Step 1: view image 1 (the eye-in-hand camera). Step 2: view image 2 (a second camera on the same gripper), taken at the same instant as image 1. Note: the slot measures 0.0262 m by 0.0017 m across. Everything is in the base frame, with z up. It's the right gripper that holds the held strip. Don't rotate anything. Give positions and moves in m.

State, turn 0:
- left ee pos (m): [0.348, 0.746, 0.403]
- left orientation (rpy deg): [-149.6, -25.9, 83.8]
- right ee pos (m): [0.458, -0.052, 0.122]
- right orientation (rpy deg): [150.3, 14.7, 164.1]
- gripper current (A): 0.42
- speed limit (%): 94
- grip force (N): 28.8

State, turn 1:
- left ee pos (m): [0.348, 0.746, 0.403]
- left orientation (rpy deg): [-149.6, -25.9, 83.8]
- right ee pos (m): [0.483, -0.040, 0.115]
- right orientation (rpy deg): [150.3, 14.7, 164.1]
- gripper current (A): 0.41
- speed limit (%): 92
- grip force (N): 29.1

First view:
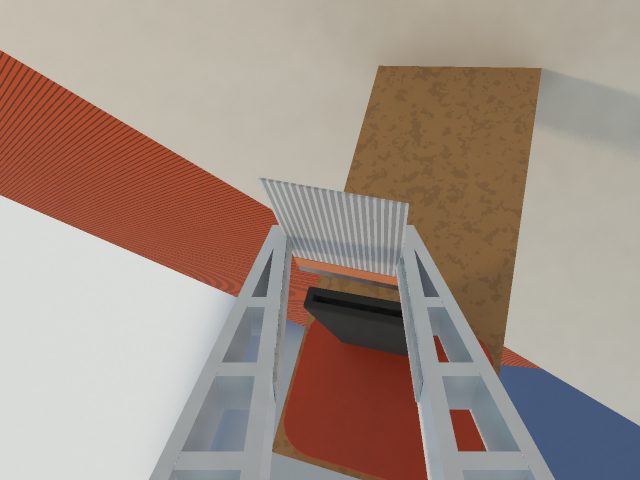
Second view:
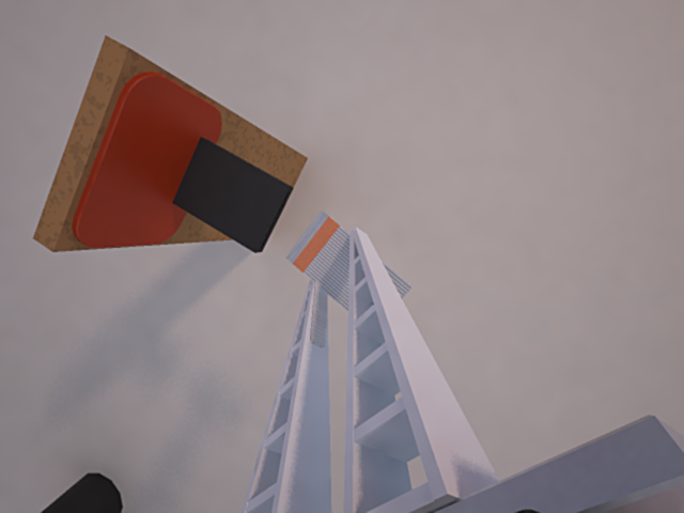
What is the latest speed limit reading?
92%
